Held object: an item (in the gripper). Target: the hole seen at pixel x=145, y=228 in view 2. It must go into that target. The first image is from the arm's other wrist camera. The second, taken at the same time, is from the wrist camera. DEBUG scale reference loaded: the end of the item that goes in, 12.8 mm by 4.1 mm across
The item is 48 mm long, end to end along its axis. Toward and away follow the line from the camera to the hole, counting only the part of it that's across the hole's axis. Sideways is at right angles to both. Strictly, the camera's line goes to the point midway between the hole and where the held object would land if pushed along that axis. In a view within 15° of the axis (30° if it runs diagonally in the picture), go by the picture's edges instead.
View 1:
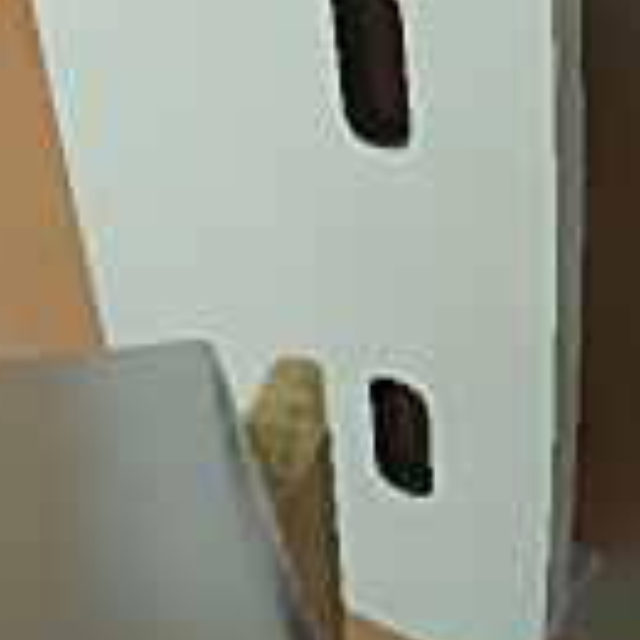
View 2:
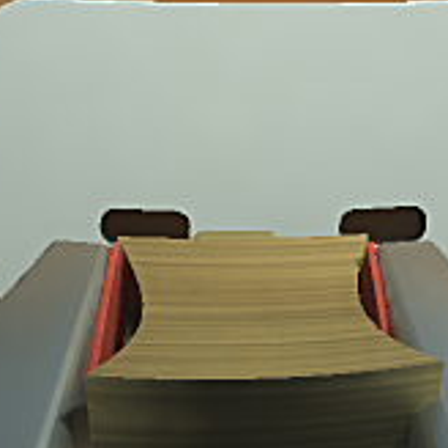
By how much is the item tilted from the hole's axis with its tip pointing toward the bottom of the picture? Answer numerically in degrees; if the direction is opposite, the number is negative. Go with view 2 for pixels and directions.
-20
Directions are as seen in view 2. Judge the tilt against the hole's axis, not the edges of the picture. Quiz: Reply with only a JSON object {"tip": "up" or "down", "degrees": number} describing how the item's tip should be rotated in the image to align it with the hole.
{"tip": "down", "degrees": 20}
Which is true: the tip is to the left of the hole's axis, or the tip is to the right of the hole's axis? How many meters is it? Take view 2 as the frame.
Right, 0.0148 m
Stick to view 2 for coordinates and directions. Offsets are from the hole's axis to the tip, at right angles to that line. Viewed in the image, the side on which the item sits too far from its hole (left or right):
Right
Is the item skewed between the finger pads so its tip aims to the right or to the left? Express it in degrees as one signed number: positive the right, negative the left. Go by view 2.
-4
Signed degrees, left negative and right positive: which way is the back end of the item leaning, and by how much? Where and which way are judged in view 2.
+3°
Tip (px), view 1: [303, 414]
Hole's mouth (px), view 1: [401, 439]
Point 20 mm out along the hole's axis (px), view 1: [261, 579]
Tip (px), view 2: [234, 241]
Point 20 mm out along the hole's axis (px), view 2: [130, 238]
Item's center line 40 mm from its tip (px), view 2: [258, 399]
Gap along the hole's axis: 0.0132 m
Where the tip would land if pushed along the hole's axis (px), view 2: [233, 234]
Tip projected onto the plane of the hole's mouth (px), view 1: [399, 322]
